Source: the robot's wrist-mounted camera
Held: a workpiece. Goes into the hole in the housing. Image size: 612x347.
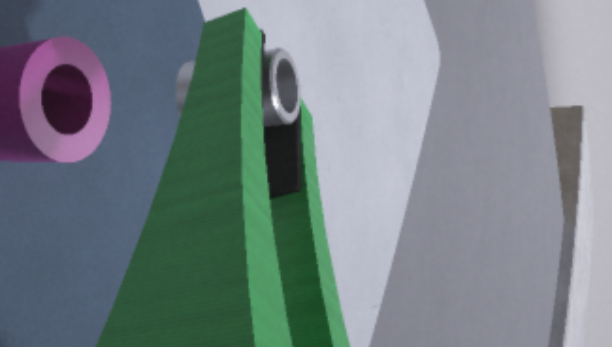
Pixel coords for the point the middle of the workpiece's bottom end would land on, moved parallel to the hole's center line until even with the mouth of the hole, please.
(70, 105)

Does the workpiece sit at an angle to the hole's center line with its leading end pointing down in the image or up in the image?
Down

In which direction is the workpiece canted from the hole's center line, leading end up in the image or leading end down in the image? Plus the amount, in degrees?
Down, 3°

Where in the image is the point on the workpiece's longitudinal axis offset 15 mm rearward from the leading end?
(272, 87)

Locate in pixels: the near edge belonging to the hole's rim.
(41, 101)

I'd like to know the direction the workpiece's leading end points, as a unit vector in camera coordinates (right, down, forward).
[-0.92, 0.12, 0.37]

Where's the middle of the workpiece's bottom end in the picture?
(194, 97)

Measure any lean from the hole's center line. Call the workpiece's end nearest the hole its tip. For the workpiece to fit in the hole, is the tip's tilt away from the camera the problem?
No

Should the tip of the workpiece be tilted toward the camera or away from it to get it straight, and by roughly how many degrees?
Away from the camera, 7°

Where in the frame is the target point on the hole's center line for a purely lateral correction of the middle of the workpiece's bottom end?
(192, 90)

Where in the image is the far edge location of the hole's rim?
(92, 97)

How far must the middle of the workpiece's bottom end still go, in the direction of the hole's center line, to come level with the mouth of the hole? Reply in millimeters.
31.9 mm

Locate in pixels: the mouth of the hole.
(67, 99)

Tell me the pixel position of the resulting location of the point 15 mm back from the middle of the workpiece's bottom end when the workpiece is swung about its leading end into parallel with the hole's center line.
(268, 92)
